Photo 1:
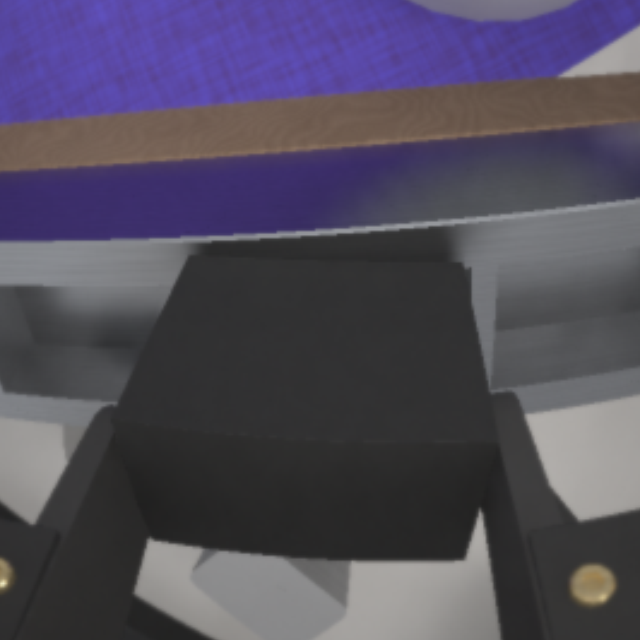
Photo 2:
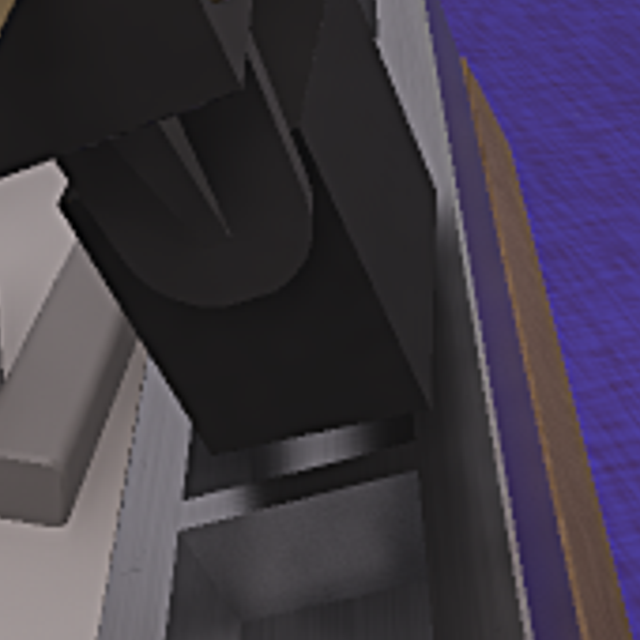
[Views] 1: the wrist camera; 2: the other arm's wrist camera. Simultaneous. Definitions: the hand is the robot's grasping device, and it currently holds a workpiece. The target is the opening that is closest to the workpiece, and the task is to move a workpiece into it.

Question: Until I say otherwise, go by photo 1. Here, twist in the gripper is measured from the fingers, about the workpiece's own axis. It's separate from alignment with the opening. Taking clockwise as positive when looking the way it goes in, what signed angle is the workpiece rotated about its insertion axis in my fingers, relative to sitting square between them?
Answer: 4.9°
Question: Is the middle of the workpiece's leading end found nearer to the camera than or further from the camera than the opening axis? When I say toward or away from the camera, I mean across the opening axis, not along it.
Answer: Nearer
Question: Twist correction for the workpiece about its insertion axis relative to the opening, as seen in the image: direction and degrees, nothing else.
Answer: counterclockwise 5.0°
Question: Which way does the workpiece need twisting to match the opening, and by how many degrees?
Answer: Counterclockwise, 5.0°
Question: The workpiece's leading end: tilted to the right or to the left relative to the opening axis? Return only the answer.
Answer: Right
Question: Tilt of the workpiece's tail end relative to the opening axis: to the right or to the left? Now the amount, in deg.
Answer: Left, 2.1°
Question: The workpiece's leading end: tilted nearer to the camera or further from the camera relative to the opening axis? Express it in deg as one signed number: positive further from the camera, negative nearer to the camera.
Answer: -1.2
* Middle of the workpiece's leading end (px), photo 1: (324, 326)
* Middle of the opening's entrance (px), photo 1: (339, 345)
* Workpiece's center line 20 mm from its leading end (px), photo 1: (315, 405)
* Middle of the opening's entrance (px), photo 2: (298, 341)
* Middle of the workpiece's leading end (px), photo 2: (333, 312)
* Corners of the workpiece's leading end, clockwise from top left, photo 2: (261, 240), (436, 190), (430, 408), (211, 456)
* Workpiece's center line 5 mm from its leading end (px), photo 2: (319, 284)
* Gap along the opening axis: 1 mm
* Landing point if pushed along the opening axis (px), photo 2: (337, 319)
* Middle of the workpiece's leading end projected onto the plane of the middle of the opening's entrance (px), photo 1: (324, 322)
